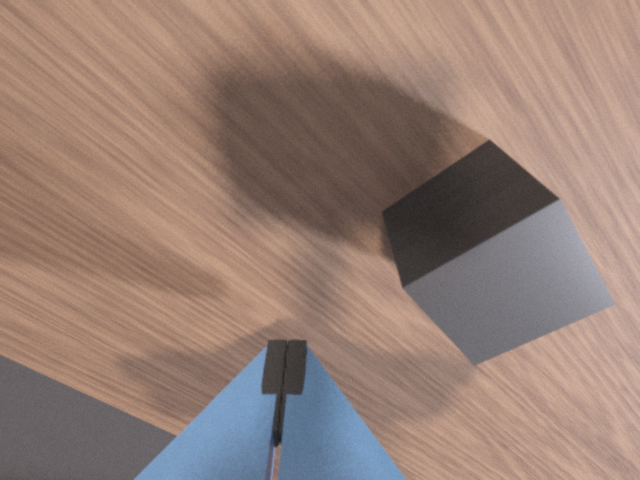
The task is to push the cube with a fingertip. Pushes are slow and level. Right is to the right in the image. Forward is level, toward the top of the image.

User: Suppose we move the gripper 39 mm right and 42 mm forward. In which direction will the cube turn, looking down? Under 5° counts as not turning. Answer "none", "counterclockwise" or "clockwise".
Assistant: clockwise

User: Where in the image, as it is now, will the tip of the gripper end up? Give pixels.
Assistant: [451, 228]

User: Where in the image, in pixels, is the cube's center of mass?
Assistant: [482, 251]

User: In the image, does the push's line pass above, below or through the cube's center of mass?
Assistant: Above it
